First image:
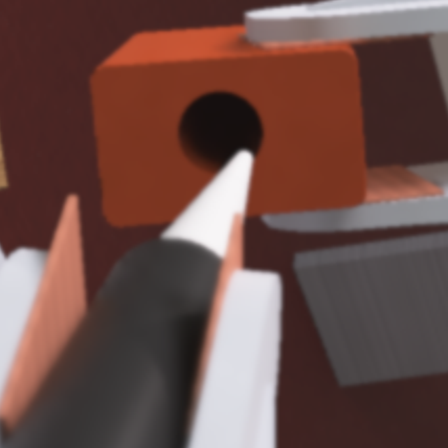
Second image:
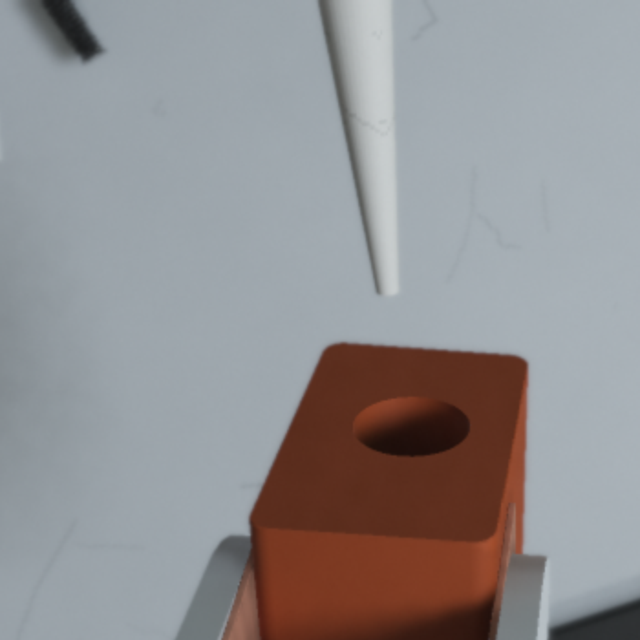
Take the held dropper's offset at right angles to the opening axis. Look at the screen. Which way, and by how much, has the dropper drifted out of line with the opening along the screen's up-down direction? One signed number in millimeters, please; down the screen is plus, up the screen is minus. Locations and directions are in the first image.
+1 mm

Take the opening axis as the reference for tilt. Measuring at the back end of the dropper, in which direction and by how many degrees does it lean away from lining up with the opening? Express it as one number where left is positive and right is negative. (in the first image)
+5.8°

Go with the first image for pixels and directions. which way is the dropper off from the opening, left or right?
right

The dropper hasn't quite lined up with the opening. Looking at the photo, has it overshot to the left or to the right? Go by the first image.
It has overshot to the right.

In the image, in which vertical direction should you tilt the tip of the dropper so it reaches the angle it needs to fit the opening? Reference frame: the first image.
Down

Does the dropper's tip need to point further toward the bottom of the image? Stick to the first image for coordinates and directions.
Yes
